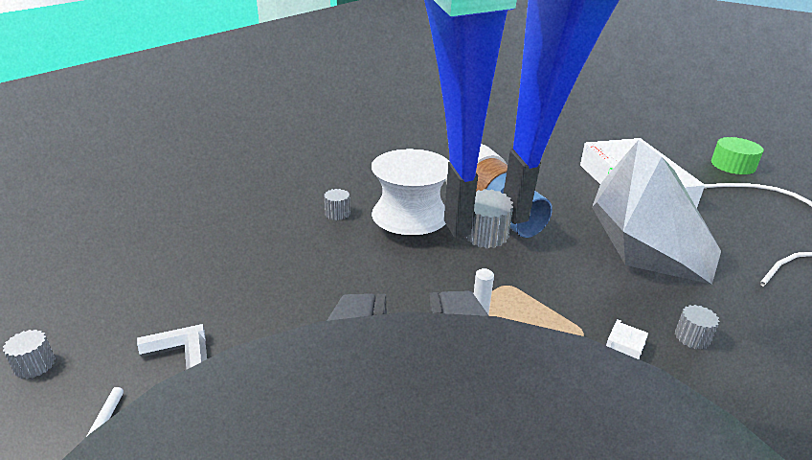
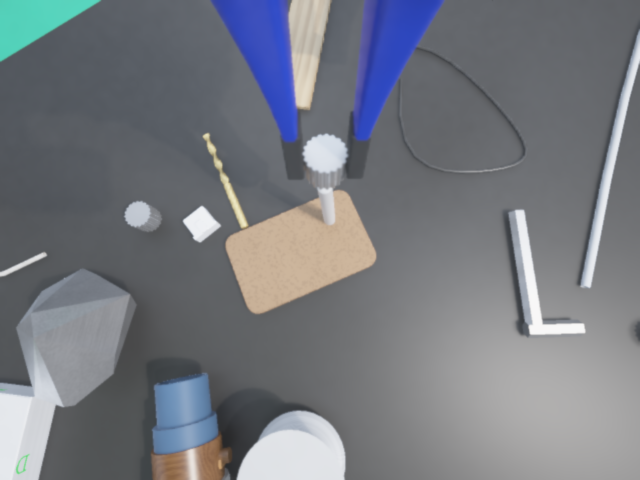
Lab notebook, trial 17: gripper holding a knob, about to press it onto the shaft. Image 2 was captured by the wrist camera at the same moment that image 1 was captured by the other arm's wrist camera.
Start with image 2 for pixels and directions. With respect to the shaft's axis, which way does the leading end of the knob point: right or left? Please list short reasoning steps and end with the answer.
Leading end at (325, 171)
10 mm back along its center line: (325, 159)
If it were straight, that would be at (323, 161)
The difference has a component of 1.8 px right
At about 2.57 px/mm, that's 1.8 / 2.57 = 0.7 mm
Its tail end leans asin(0.7 / 10) = 4° that way, so its leading end points left
Answer: Left
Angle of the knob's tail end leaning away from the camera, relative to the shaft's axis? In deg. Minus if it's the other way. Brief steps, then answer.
If it were straight, the knob would be seen about 23° from end-on
It's seen about 29° from end-on
Its tail end leans 29 - 23 = 6° farther from the camera, so its leading end points closer to the camera
Answer: 6
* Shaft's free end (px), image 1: (485, 272)
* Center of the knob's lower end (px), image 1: (486, 233)
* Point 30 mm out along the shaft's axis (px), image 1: (493, 206)
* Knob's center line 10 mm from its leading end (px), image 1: (488, 212)
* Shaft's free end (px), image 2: (324, 185)
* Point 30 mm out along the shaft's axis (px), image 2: (320, 158)
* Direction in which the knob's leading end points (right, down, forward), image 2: [0.01, 0.31, 0.95]
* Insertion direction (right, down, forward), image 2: [0.07, 0.21, 0.98]
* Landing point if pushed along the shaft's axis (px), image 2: (327, 187)
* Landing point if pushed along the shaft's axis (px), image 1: (481, 272)
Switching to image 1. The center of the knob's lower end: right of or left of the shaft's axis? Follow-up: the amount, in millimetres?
1.4 mm left
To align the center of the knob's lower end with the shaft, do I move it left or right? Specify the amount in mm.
1.4 mm right
